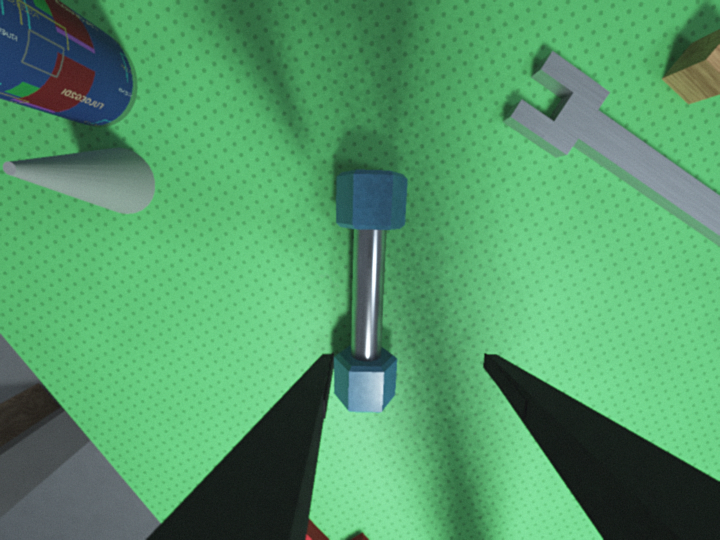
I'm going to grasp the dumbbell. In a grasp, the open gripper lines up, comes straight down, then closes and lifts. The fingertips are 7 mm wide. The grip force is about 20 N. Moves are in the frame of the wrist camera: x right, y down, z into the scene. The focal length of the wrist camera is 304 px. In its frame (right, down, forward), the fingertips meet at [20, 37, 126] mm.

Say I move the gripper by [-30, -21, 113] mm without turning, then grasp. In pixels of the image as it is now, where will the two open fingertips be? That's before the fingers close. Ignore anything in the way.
[308, 291] and [387, 291]

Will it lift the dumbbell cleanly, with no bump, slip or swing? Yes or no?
Yes

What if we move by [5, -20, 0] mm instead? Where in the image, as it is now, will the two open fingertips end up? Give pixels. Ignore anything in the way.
[345, 312] and [494, 312]

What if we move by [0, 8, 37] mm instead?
[339, 353] and [455, 354]
